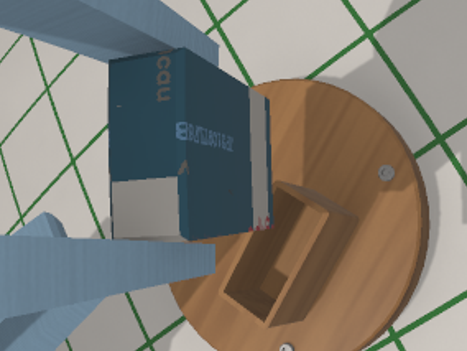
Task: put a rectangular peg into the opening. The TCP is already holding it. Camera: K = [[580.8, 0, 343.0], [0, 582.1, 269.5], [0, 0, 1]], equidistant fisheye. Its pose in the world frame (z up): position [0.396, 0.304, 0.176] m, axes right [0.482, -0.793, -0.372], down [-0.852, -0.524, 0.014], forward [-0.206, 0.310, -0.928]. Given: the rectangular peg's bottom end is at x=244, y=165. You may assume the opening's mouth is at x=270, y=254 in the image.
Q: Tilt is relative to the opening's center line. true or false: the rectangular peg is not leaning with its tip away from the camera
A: false
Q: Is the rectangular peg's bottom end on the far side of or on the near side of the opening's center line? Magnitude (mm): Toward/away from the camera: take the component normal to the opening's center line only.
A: 6.9 mm to the far side
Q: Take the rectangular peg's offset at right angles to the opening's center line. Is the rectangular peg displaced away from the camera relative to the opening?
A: Yes
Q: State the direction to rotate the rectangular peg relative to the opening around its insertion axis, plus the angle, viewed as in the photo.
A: clockwise, 32°
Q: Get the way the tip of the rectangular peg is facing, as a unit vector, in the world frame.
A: [-0.04, 0.25, -0.97]
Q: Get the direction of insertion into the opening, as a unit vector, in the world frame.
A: [0.00, 0.00, -1.00]
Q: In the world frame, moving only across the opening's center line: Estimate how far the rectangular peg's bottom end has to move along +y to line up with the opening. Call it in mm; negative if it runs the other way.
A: -14.9
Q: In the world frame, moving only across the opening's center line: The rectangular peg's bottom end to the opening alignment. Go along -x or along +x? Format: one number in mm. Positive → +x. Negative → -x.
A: -18.7
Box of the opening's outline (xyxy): [223, 186, 322, 322]
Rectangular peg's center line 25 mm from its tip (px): x=210, y=158
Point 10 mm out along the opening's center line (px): x=252, y=254
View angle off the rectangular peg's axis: 18 deg
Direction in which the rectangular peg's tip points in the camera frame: [0.15, -0.11, 0.98]
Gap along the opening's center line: 9.2 mm
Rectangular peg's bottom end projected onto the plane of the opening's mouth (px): x=261, y=170
